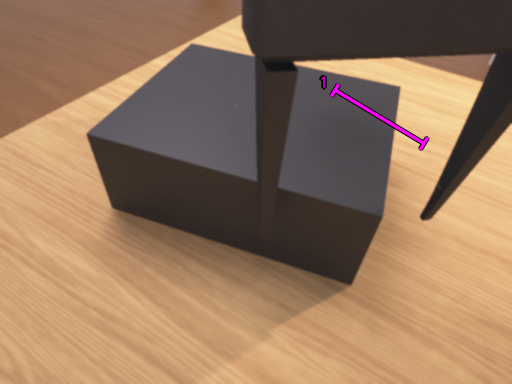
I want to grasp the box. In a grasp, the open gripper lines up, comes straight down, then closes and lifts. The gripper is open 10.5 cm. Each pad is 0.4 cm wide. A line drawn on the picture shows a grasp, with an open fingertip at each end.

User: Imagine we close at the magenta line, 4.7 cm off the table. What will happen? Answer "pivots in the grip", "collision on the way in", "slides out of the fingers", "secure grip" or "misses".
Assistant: slides out of the fingers
